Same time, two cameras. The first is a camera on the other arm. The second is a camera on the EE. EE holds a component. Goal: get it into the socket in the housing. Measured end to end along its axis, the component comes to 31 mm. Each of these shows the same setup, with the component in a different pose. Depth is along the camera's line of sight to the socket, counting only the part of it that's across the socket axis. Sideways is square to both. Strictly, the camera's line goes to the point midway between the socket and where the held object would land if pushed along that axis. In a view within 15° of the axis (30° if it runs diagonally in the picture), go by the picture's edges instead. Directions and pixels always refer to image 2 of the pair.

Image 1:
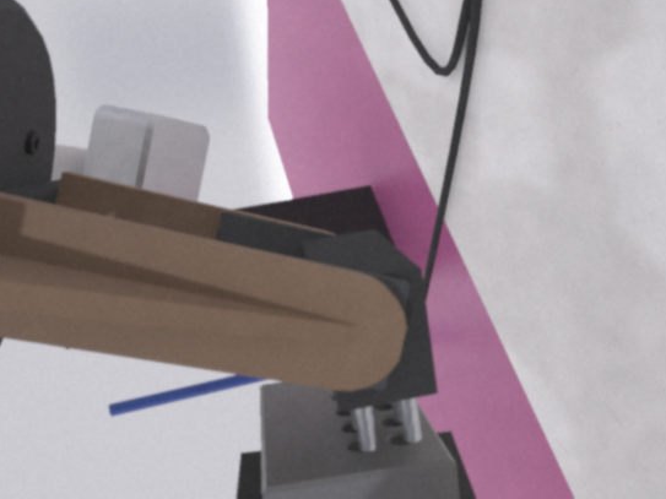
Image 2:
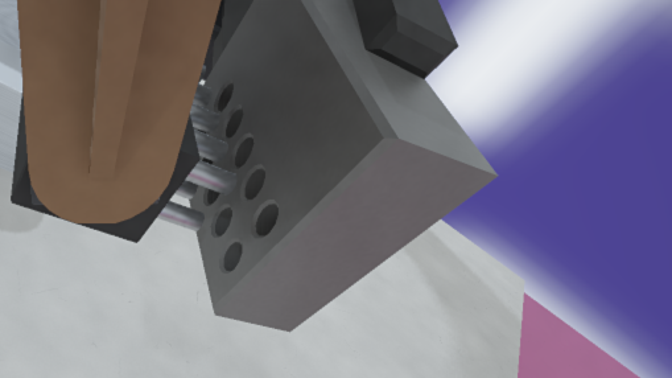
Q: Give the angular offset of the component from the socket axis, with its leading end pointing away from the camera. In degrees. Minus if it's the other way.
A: 0
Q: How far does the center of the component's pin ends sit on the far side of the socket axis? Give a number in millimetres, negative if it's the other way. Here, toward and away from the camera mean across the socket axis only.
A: 6.7
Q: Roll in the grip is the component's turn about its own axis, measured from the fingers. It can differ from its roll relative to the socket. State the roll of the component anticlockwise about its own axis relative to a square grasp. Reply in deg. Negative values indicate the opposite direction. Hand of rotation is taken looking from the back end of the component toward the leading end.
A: 0
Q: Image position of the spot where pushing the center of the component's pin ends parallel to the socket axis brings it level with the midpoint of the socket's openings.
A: [216, 149]

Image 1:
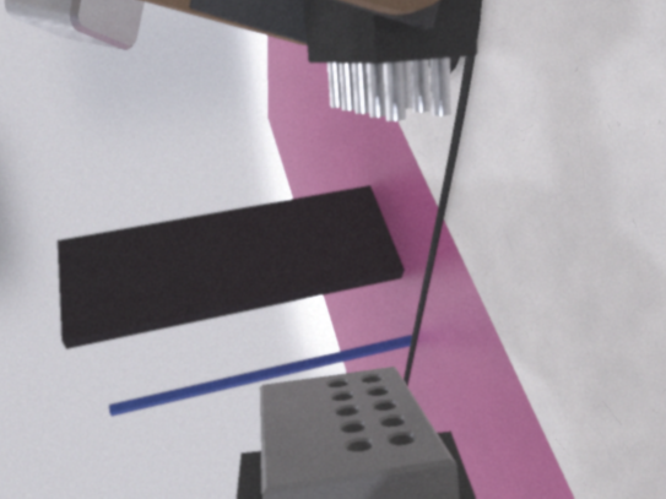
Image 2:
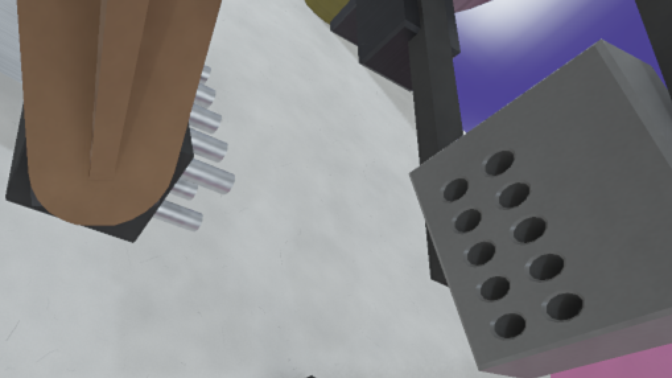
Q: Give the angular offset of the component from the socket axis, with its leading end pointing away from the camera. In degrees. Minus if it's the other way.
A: -6
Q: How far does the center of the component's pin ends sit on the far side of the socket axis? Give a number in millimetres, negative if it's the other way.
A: 13.1
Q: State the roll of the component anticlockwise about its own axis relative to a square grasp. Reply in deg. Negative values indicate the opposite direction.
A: 0
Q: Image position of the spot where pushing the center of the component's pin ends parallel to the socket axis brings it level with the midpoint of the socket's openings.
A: [444, 219]

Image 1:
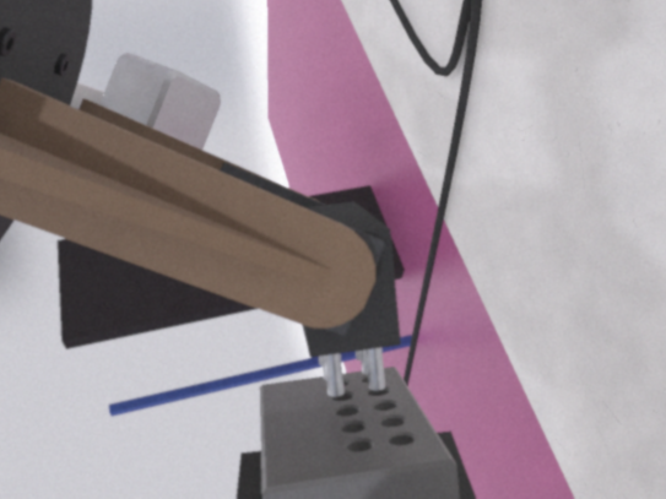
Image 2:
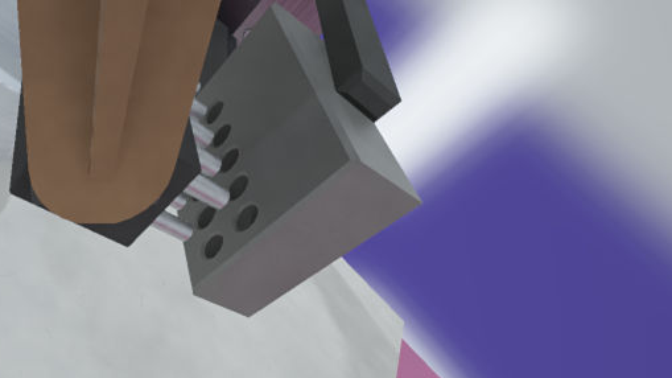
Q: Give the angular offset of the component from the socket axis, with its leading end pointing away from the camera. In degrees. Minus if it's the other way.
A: -1
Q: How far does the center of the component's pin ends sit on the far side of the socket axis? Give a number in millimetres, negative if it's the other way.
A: -5.1
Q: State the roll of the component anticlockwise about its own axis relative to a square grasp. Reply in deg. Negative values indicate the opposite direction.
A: 0
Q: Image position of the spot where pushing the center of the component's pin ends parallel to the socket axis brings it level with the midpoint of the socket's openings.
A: [227, 177]

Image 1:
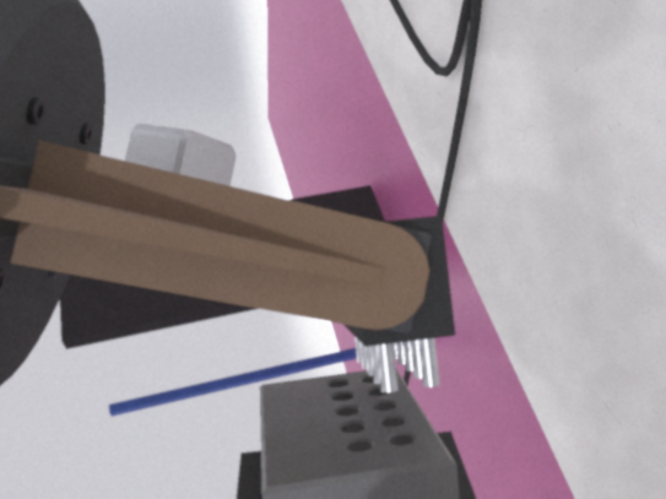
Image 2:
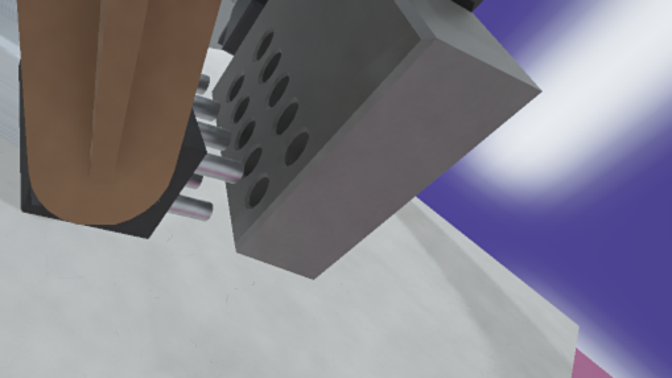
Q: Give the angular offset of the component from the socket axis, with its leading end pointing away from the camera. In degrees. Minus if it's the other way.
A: 8
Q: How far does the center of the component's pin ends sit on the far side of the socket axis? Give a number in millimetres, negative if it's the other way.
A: 2.8
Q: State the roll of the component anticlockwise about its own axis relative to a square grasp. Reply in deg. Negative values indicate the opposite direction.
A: 0
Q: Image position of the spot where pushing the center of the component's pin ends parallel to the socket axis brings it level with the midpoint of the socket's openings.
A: [235, 146]

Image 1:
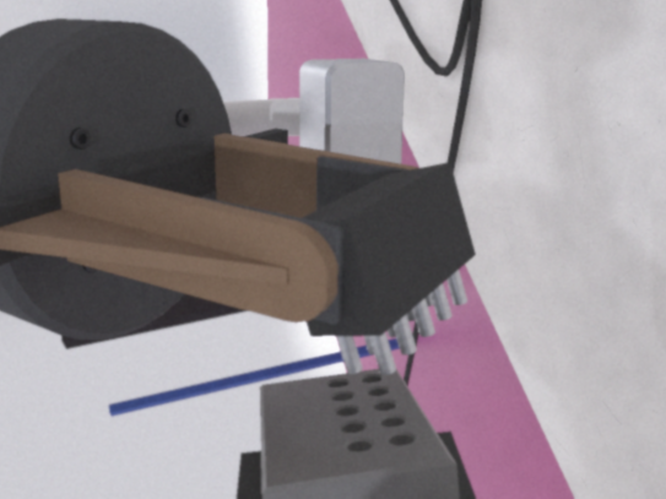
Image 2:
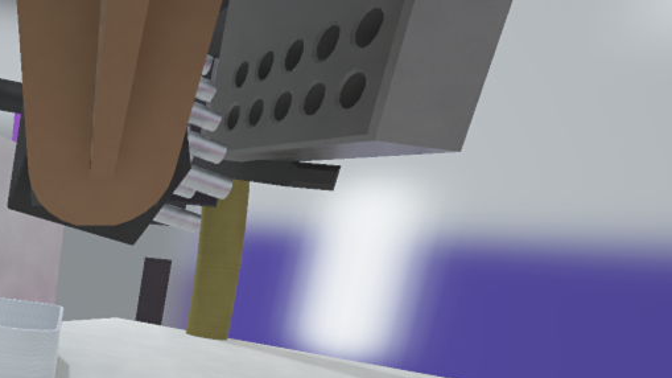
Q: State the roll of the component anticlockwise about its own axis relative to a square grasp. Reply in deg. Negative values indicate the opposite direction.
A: -5
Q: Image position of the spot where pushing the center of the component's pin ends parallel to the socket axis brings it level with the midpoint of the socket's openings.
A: [273, 149]

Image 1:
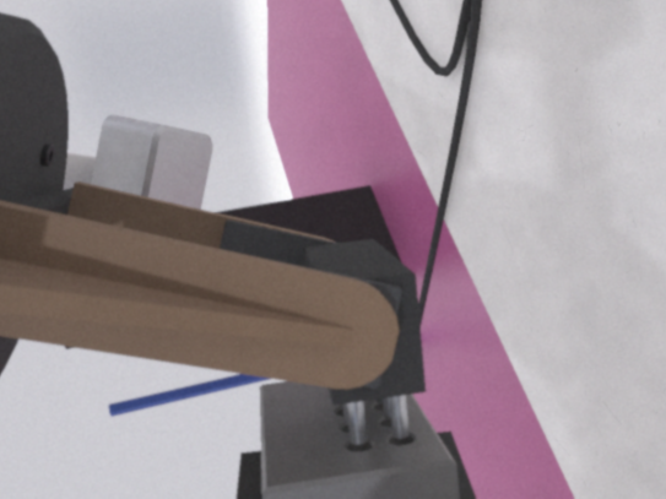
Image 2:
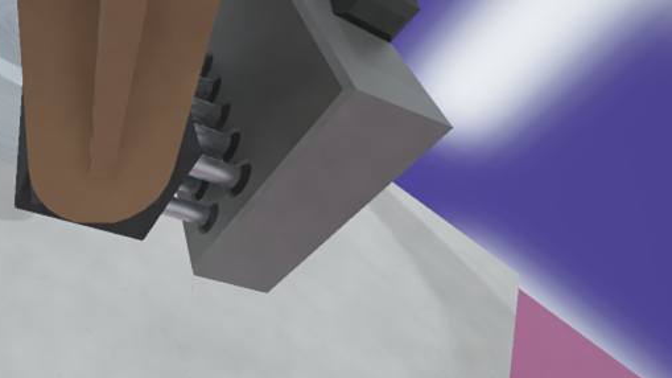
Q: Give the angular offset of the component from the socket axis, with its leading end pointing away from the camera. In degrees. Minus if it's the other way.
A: 0
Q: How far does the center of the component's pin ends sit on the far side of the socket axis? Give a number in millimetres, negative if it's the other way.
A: 0.0
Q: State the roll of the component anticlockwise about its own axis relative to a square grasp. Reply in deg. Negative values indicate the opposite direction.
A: 0
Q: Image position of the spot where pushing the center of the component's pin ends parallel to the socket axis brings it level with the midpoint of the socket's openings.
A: [205, 138]
